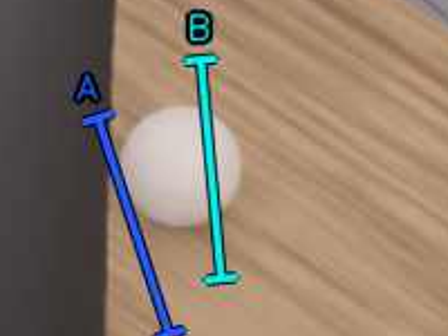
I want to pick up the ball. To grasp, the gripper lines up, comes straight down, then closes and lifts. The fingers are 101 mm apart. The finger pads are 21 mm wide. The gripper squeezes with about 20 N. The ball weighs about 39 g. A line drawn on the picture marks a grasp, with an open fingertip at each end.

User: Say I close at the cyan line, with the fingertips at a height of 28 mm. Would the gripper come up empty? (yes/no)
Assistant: no
